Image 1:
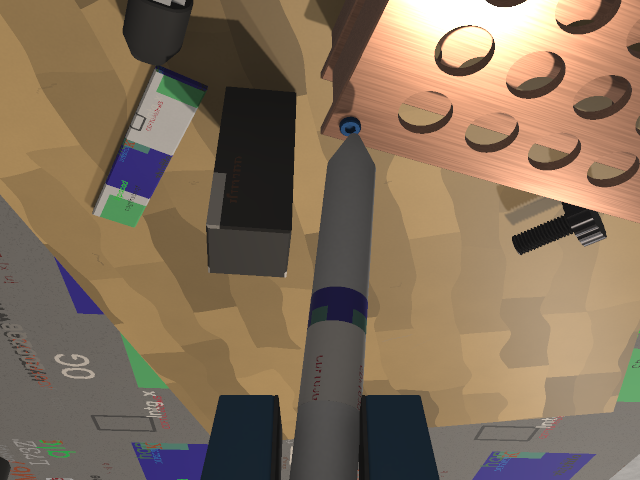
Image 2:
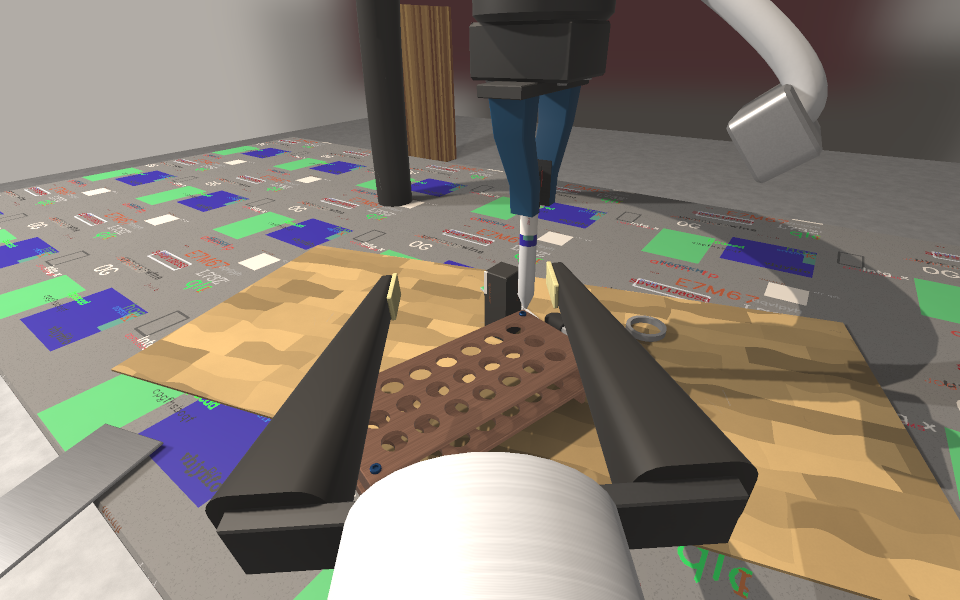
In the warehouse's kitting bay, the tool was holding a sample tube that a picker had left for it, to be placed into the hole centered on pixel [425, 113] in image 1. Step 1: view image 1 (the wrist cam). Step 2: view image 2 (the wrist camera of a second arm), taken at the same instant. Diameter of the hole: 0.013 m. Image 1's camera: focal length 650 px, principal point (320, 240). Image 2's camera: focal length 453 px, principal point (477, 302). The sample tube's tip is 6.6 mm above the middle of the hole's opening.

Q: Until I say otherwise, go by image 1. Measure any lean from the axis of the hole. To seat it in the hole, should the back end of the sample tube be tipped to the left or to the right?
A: right

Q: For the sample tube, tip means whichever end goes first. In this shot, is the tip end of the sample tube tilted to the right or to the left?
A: It's tilted to the right.

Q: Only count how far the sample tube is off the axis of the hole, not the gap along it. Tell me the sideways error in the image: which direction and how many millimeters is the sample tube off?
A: Left, 17.0 mm

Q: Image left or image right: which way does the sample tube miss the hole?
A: Image left

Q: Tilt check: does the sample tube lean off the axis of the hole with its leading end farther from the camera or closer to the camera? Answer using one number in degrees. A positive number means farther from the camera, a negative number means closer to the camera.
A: -2

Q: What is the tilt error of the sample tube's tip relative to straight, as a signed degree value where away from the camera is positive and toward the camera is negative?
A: -2°
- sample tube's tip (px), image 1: (354, 137)
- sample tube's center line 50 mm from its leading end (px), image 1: (336, 327)
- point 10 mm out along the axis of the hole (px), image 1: (429, 141)
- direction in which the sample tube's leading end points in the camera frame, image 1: [0.10, -0.80, 0.59]
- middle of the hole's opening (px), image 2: (515, 328)
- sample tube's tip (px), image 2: (525, 307)
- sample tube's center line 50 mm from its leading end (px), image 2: (528, 235)
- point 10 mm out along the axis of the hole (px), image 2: (515, 315)
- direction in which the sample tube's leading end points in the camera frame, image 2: [0.00, 0.91, 0.41]
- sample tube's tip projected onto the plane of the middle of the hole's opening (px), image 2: (524, 315)
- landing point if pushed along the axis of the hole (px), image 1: (353, 118)
